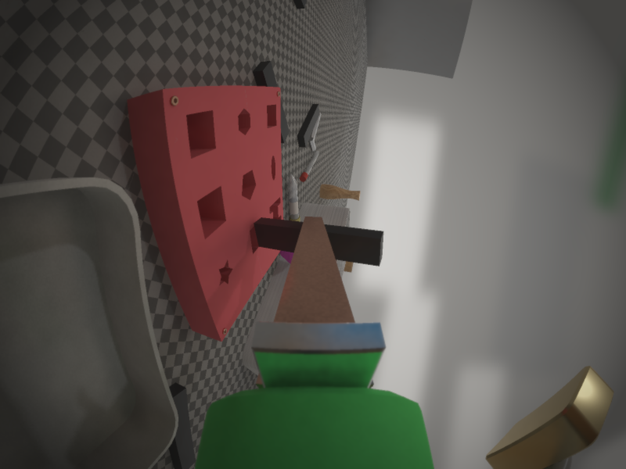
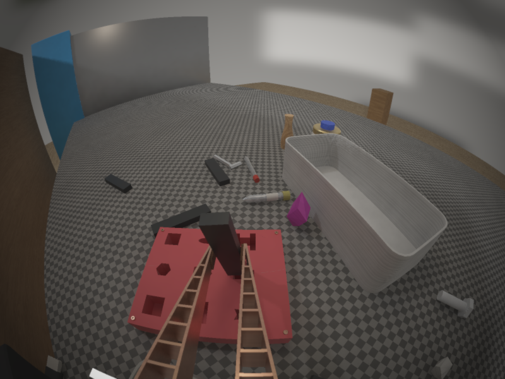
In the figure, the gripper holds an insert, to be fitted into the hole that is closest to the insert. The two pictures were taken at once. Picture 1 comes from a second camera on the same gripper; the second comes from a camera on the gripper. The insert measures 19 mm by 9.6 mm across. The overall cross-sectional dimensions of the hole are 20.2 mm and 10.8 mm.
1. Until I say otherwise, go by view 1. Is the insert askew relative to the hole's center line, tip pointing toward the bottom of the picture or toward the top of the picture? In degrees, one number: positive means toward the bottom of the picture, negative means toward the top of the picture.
1

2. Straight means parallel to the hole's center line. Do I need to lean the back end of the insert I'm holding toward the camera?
No.

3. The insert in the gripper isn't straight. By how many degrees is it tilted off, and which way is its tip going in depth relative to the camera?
11°, tip away from the camera

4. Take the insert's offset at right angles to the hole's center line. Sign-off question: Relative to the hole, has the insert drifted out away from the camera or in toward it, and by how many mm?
In toward the camera, 1.8 mm
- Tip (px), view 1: [259, 232]
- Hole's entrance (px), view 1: [254, 239]
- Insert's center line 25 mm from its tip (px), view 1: [290, 236]
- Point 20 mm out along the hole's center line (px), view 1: [279, 243]
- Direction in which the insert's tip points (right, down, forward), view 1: [-0.91, -0.12, 0.39]
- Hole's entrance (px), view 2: [243, 274]
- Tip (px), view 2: [237, 270]
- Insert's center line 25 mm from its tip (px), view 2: [232, 260]
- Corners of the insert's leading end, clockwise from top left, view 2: [228, 266], [247, 265], [247, 275], [227, 275]
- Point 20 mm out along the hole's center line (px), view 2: [242, 263]
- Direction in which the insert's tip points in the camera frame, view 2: [0.11, 0.69, 0.71]
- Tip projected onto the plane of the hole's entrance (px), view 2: [237, 272]
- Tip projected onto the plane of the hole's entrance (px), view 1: [254, 231]

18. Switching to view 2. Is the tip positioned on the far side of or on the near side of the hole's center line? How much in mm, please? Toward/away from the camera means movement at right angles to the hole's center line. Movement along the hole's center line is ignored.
Far side, 2.3 mm

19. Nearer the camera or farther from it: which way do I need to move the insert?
Nearer the camera.
